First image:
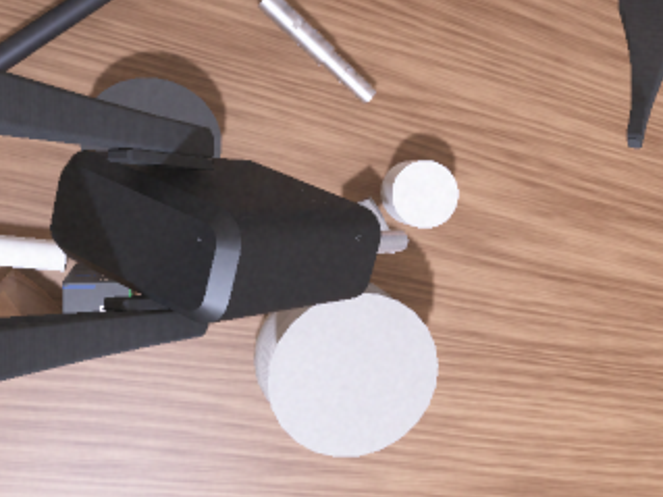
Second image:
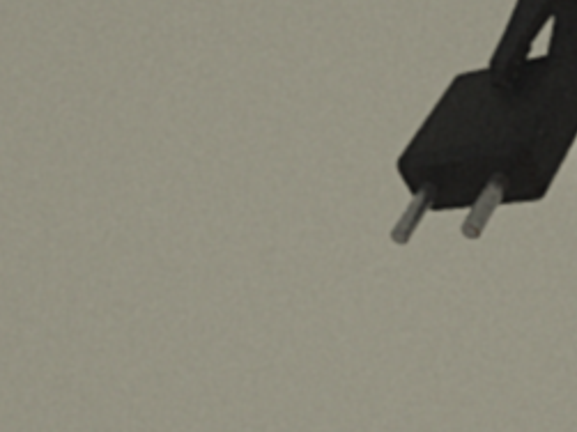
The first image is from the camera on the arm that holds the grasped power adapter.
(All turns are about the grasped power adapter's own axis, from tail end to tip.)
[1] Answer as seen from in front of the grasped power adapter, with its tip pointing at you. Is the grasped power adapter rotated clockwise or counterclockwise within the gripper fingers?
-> counterclockwise

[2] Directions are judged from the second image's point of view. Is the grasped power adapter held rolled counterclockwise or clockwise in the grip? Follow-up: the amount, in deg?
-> counterclockwise, 18.0°

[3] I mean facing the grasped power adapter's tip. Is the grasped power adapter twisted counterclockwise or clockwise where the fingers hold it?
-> counterclockwise
